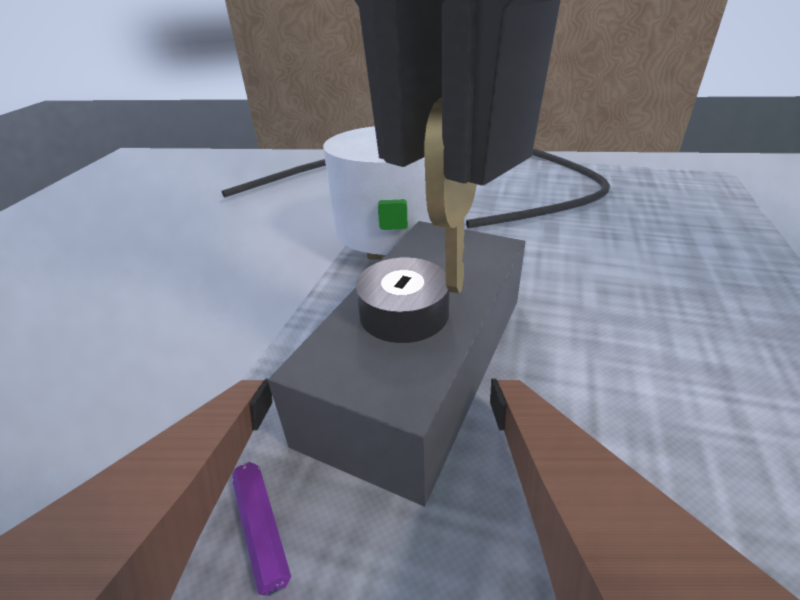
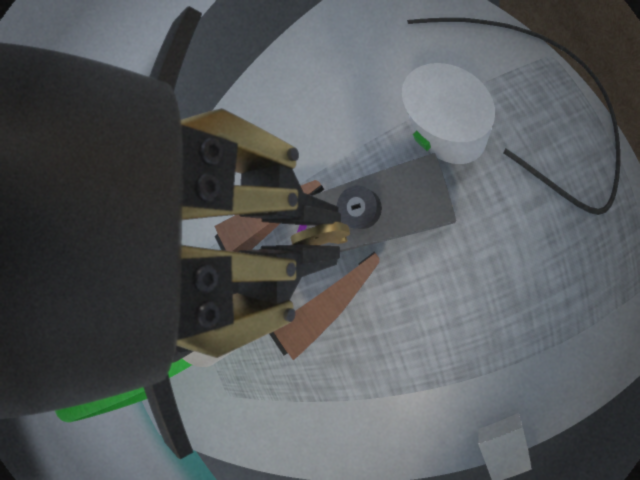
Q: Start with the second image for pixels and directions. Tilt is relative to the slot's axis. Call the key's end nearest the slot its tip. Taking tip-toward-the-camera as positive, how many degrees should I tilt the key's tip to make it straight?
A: 3 degrees
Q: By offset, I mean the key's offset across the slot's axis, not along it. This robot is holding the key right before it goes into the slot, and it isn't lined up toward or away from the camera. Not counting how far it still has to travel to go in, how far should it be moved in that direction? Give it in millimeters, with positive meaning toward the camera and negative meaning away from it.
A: +1.3 mm
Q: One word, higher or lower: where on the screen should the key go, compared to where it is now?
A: higher
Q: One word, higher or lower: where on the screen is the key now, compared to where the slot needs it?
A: lower
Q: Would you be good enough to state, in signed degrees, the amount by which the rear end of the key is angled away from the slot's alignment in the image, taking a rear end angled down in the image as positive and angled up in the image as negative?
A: -5°
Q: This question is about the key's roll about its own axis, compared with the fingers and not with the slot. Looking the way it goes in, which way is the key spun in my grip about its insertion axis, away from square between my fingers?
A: Counterclockwise
